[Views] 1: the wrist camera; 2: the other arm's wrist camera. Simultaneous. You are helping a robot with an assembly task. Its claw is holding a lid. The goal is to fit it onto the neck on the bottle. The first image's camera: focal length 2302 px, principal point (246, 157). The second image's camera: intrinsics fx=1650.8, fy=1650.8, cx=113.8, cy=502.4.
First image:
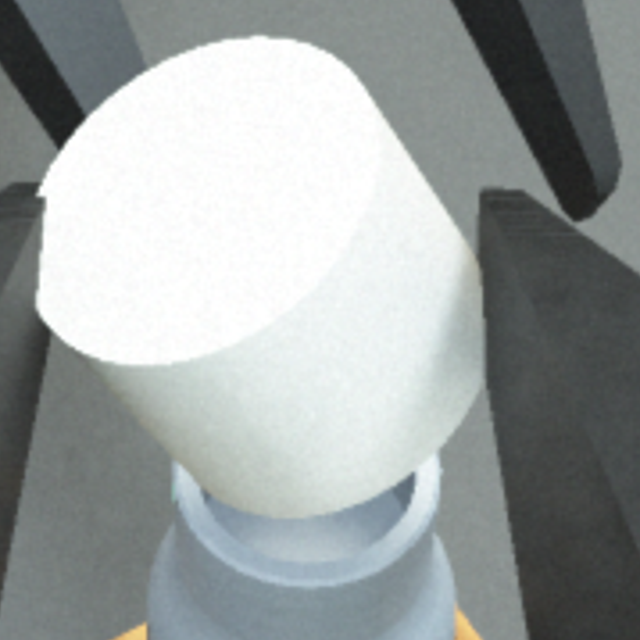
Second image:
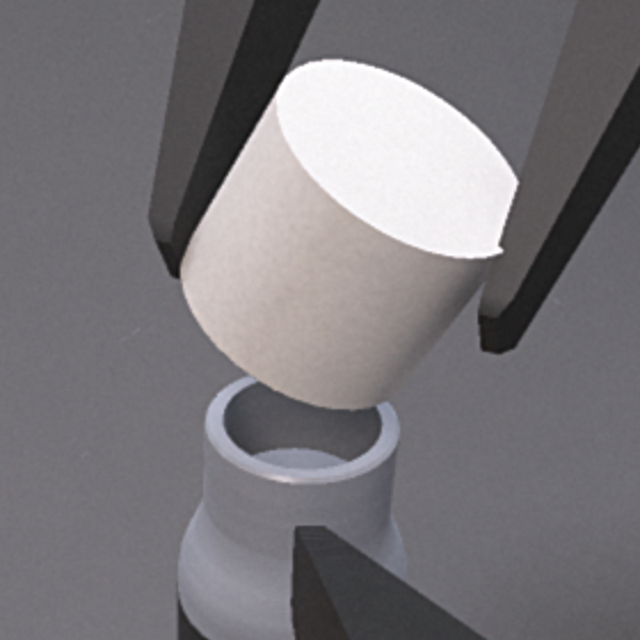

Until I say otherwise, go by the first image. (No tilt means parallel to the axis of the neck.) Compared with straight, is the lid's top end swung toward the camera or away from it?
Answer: The top end is swung toward the camera.

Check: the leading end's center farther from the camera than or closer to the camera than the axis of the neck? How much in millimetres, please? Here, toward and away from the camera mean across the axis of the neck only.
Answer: 1 mm farther

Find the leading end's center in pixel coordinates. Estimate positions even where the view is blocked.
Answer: (327, 358)

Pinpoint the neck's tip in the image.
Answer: (307, 467)

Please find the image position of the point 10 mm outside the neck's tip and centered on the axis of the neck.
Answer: (310, 391)

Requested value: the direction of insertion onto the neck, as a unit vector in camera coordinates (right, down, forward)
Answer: [0.00, 0.65, 0.76]

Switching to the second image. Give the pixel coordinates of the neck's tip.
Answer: (302, 420)

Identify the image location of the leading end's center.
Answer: (296, 312)

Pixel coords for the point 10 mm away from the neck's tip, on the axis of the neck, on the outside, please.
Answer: (307, 341)

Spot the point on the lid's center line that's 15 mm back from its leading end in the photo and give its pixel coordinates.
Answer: (370, 203)

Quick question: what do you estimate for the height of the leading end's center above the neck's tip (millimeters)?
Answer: 13

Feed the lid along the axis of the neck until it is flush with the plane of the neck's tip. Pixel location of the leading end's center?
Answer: (290, 420)

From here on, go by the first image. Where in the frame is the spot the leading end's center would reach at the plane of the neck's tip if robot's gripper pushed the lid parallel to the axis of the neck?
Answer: (322, 461)

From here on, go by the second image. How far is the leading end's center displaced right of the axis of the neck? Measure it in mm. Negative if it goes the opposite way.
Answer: -1

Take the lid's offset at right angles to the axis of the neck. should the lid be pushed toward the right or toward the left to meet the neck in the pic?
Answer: toward the right
